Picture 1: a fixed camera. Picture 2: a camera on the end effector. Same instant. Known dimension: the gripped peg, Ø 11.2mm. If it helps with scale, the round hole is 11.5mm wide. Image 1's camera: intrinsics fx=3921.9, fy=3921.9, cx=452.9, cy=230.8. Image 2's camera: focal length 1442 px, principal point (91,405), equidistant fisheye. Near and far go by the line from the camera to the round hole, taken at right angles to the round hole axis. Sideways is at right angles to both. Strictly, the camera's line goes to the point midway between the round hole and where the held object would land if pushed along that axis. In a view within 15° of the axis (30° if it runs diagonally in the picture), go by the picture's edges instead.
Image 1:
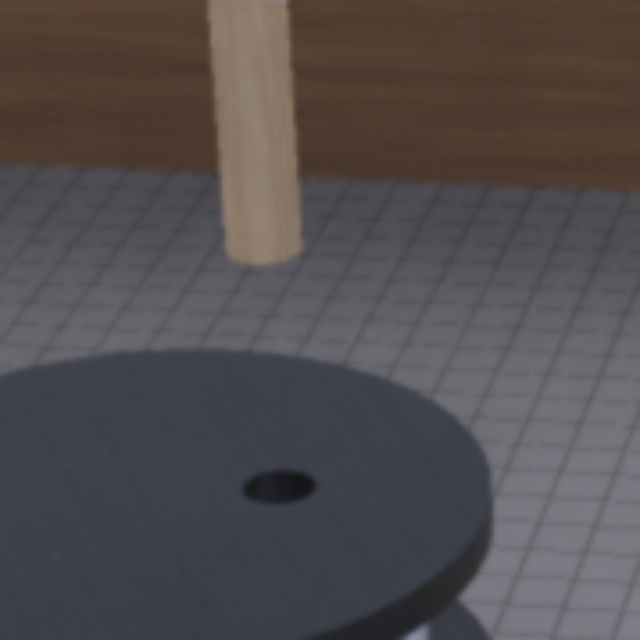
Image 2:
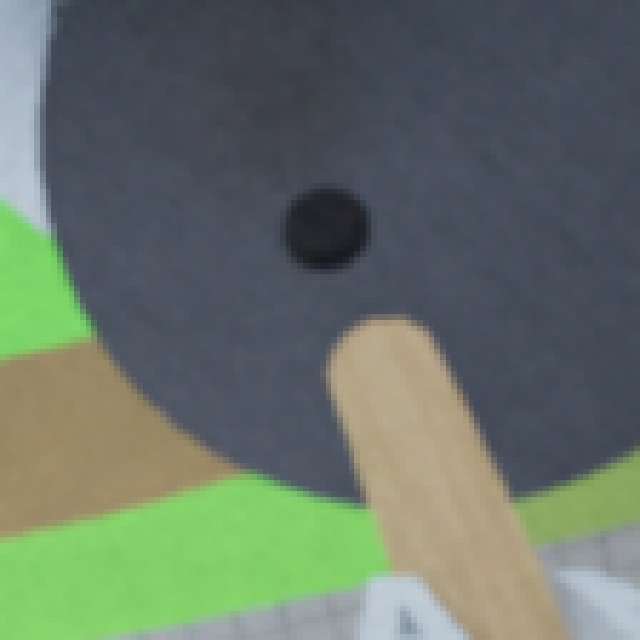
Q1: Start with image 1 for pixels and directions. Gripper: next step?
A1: It's lined up and straight, so push it straight in.
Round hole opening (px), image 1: (279,487)
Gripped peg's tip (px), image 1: (263,248)
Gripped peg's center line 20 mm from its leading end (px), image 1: (255,123)
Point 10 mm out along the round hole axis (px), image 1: (275,428)
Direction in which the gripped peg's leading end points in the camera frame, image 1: [0.04, 0.92, 0.39]
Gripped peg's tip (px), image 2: (384,369)
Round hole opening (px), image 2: (326,229)
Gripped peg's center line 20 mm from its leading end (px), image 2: (424,469)
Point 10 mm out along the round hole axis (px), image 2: (339,259)
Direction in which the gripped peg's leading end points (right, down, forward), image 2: [0.00, -0.46, 0.89]
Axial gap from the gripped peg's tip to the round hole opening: 40 mm
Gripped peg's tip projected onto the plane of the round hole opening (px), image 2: (326,230)
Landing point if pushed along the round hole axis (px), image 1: (279,486)
